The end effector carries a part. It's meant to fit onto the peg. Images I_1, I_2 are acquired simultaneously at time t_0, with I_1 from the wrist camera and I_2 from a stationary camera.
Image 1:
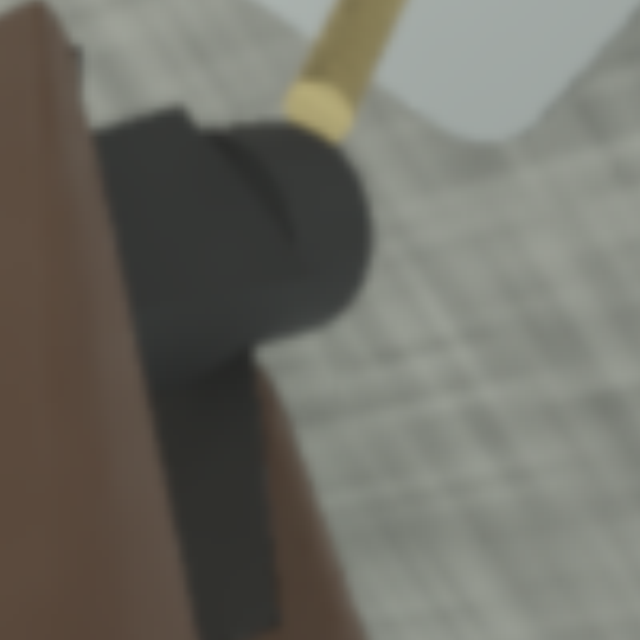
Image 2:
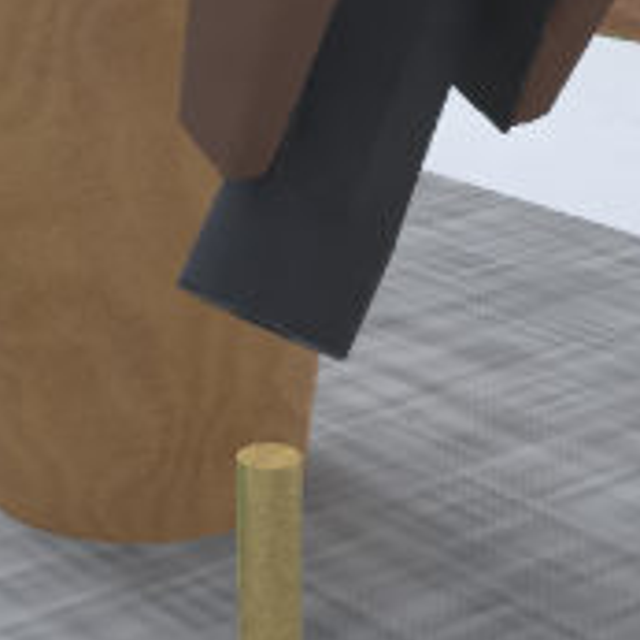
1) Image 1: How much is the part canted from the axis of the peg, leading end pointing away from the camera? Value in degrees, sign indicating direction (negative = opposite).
+21

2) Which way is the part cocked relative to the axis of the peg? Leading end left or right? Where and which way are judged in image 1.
right

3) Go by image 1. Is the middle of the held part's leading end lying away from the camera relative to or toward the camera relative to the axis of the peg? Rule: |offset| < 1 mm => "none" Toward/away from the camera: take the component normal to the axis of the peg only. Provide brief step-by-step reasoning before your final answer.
Image 1: leading end at [284, 225], peg at [318, 112]
Image 2: leading end at [260, 323], peg at [269, 456]
Let g be the gap along the axis, d the offset away from image 1's camera, and s the offset to the right in image 1
s ≈ 1.6 mm
In image 1 it looks 10.0 mm out along the axis: 0.65 g + 0.76 d = 10.0
In image 2 it looks 13.0 mm out along the axis: 0.92 g + 0.09 d - 0.39 s = 13.0
Solving: g = 14.8 mm, d = 0.5 mm
Answer: none
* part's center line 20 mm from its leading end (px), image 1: [146, 253]
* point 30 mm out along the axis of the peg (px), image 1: [212, 330]
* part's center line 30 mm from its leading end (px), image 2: [382, 49]
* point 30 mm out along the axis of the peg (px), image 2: [268, 171]
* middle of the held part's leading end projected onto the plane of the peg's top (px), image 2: [260, 462]
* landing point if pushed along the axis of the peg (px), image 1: [331, 123]

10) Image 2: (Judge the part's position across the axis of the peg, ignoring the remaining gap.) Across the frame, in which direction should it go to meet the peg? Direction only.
right

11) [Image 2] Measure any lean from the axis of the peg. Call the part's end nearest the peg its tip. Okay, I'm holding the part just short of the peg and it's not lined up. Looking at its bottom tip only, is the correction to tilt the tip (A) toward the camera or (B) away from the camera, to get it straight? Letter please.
B

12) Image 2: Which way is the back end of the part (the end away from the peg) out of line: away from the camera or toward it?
Away from the camera
